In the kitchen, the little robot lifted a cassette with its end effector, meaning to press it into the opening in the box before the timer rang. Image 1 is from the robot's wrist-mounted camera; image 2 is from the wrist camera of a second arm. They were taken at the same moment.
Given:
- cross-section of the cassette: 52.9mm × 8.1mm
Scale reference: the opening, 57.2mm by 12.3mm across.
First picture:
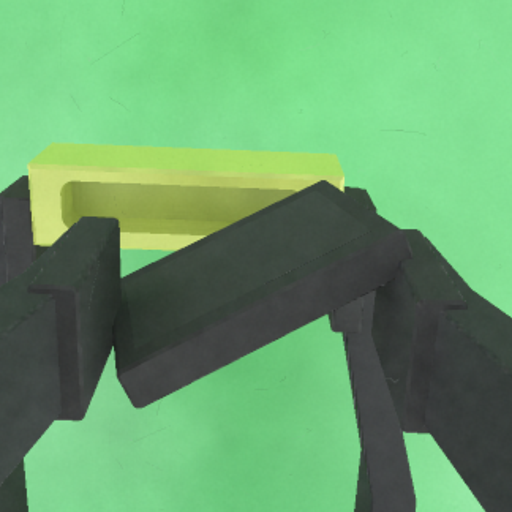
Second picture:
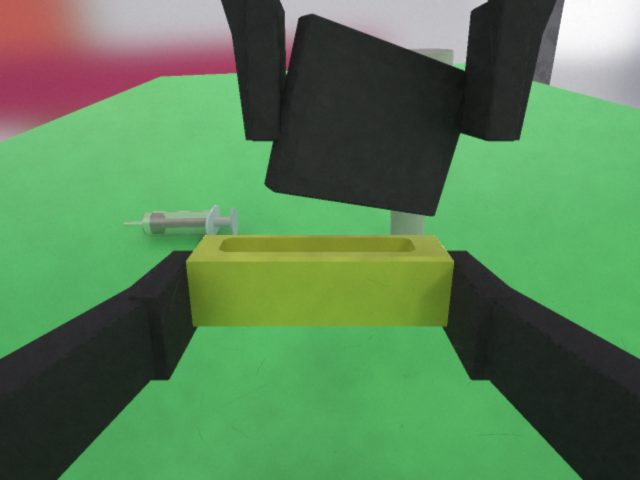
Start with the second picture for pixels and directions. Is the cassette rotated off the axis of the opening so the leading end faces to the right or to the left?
left
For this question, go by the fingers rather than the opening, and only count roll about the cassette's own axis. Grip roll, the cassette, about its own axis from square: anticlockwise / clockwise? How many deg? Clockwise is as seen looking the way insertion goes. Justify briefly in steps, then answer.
Across its leading end, its midline runs from (269, 189) to (426, 213)
Square in the fingers, that would run from (264, 181) to (443, 223)
So it's rolled about 26° anticlockwise
So: anticlockwise, 26°
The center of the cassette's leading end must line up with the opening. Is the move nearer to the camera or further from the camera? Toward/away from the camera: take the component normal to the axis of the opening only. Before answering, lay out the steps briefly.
The second picture: leading end at (355, 202), opening at (317, 244)
The first picture: leading end at (224, 245), opening at (182, 210)
Let g be the gap along the axis, d the offset away from the second picture's camera, and s the offset to the right in the second picture
s ≈ 10.9 mm
In the second picture it looks 11.7 mm out along the axis: 0.94 g + 0.35 d - 0.02 s = 11.7
In the first picture it looks 4.5 mm out along the axis: 0.34 g - 0.91 d - 0.23 s = 4.5
Solving: g = 13.6 mm, d = -2.6 mm
So: further
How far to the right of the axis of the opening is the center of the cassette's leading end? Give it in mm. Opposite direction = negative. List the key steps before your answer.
Leading end at (355, 202), opening at (317, 244)
Gap along the axis ≈ 13.6 mm
Pushed straight in, it lands at (354, 248)
Its miss has a component of 37.1 px to the right
Scale that way ≈ 3.41 px/mm
Offset = 37.1 / 3.41 = 10.9 mm
So: 10.9
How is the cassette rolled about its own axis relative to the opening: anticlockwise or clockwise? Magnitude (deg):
anticlockwise, 25°
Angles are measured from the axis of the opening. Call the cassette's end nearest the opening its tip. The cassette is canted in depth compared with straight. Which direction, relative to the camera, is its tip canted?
Toward the camera
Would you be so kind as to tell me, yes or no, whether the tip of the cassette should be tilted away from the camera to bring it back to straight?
Yes
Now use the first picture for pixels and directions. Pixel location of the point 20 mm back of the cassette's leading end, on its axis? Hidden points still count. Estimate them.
(244, 276)
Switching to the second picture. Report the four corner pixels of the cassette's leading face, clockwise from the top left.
(265, 186), (419, 210), (433, 216), (274, 192)
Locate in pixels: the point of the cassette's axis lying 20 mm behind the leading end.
(374, 131)
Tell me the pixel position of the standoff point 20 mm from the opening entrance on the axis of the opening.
(317, 177)
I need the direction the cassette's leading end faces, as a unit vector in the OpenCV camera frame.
[-0.23, 0.94, 0.25]
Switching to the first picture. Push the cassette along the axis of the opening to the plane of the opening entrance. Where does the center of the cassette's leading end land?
(227, 224)
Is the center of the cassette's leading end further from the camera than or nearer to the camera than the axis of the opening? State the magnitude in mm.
further, 0.9 mm
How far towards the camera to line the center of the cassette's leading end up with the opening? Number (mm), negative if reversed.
0.9
